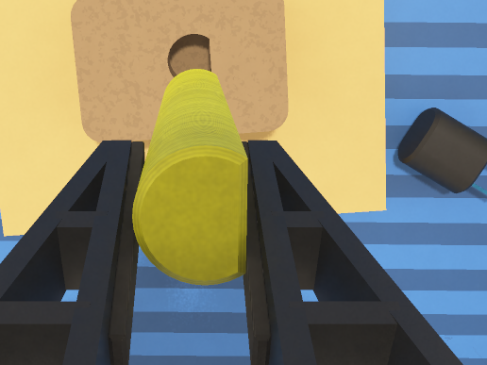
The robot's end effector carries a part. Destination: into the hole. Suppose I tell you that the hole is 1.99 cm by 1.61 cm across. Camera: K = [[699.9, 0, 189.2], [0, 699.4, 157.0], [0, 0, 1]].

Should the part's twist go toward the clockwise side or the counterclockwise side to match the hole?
counterclockwise
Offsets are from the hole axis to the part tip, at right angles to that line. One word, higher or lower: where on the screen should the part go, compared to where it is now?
higher
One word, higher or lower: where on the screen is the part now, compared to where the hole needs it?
lower
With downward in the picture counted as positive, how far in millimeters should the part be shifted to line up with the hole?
-4.0 mm
